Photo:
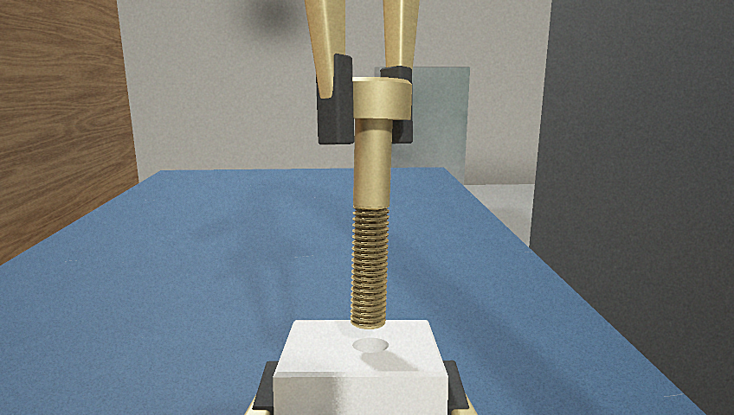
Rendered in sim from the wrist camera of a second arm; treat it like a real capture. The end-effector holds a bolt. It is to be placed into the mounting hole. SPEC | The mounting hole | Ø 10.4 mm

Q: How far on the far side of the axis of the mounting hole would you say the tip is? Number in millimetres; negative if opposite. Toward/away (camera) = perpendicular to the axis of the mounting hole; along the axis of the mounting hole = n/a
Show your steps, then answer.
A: Tip at (368, 322), mounting hole at (370, 344)
Gap along the axis ≈ 7.7 mm
Pushed straight in, it lands at (368, 349)
Its miss has a component of 4.8 px towards the camera
Scale that way ≈ 1.48 px/mm
Offset = 4.8 / 1.48 = 3.2 mm
=> -3.2
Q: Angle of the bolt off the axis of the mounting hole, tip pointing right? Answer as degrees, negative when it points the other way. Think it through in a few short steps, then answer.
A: Tip at (368, 322)
50 mm back along its center line: (373, 138)
If it were straight, that would be at (367, 138)
The difference has a component of 5.6 px right
At about 3.85 px/mm, that's 5.6 / 3.85 = 1.5 mm
Its rear end leans asin(1.5 / 50) = 2° that way, so its tip points left
=> -2
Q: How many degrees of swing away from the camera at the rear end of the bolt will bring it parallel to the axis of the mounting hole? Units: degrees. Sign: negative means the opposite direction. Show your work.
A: If it were straight, the bolt would be seen about 69° from end-on
It's seen about 68° from end-on
Its rear end leans 69 - 68 = 1° towards the camera, so its tip points away from the camera
=> +1
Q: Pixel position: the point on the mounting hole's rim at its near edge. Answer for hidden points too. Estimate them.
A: (370, 352)
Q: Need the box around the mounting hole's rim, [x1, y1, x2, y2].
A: [352, 337, 388, 352]
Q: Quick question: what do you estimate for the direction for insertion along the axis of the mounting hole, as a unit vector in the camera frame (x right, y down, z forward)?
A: [0.00, 0.99, 0.13]
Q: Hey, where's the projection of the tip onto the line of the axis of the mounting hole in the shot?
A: (370, 318)
